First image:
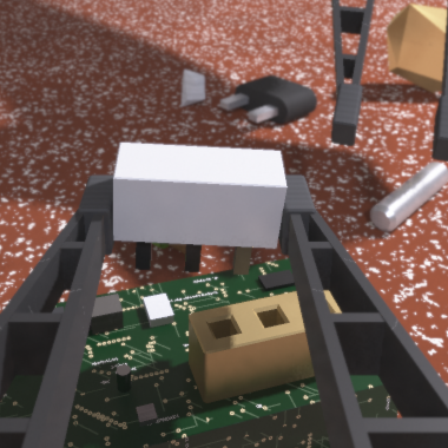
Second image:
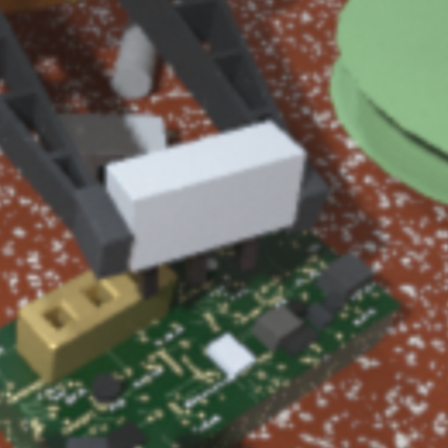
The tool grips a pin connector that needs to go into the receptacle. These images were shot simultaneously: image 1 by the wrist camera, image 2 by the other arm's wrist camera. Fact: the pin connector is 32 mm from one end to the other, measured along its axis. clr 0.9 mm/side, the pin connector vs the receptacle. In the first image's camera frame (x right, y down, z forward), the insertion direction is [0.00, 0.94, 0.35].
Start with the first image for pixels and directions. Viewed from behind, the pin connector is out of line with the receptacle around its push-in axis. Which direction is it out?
Clockwise

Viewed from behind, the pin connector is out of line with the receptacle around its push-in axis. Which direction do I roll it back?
Counterclockwise

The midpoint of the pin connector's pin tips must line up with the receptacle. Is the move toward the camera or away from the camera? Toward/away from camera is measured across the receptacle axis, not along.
Toward

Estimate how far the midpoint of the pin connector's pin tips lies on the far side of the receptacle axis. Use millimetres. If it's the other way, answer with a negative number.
7.2

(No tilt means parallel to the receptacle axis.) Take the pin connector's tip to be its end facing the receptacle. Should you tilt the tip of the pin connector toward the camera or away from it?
toward

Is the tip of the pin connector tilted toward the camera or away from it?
away

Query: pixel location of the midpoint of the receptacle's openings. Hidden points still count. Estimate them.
(270,315)

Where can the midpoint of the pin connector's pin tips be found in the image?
(192,266)

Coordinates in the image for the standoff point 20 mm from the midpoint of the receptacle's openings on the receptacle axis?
(274,244)

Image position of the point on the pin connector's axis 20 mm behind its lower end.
(197,204)

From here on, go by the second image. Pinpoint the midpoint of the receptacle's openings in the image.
(99,292)

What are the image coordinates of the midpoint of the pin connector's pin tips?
(195,278)

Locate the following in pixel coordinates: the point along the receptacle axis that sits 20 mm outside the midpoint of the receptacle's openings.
(110,232)

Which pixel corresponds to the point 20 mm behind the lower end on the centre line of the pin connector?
(201,206)

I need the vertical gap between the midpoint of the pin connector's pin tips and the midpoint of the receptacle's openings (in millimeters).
7.7

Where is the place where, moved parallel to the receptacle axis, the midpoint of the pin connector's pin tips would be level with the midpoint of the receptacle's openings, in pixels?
(188,300)

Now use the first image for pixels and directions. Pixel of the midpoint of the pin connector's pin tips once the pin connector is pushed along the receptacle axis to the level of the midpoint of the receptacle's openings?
(192,292)
